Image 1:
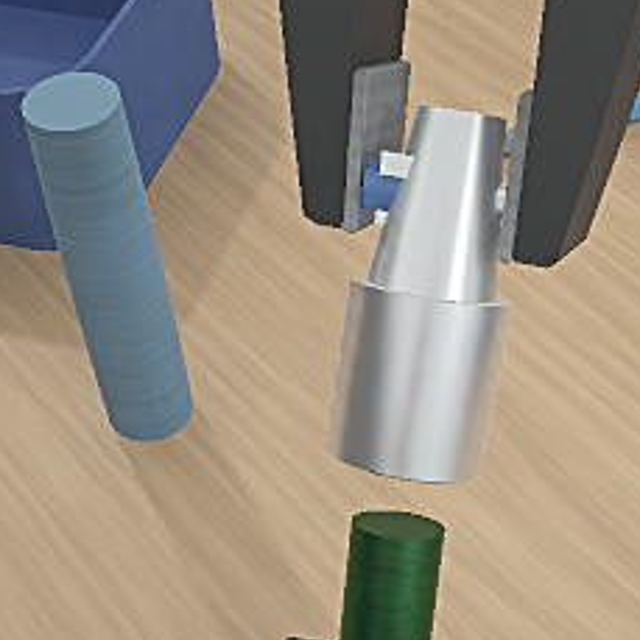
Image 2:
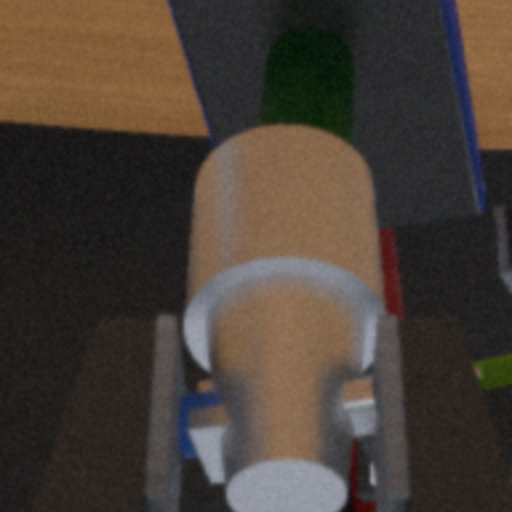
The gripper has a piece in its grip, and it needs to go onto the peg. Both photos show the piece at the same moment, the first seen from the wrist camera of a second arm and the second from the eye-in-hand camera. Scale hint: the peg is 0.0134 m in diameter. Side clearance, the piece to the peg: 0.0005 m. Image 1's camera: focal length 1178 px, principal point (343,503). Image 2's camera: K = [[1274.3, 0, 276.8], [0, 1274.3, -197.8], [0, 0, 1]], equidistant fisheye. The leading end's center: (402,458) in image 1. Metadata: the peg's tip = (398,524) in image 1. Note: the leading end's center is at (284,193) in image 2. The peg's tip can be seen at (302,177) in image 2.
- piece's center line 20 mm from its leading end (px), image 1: (426,321)
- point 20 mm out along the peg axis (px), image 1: (414,385)
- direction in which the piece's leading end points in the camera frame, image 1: [-0.15, 0.94, 0.30]
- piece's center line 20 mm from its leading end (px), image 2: (285,303)
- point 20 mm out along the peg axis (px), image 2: (295,278)
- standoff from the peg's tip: 8.5 mm
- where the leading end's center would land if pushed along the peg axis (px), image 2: (288,153)
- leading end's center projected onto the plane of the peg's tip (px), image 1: (395,515)
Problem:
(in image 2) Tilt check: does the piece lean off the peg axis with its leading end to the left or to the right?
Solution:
left
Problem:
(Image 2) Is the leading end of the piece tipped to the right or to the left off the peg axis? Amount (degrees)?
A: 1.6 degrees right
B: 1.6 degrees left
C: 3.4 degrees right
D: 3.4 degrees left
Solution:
D
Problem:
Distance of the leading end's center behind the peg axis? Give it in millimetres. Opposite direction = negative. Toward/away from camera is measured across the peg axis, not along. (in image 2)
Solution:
-3.9
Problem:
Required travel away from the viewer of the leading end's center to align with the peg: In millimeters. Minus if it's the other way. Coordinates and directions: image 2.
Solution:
3.9
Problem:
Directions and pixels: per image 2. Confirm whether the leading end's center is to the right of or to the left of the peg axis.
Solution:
left
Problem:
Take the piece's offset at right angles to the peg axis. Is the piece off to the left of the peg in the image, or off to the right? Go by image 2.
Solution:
It's off to the left.
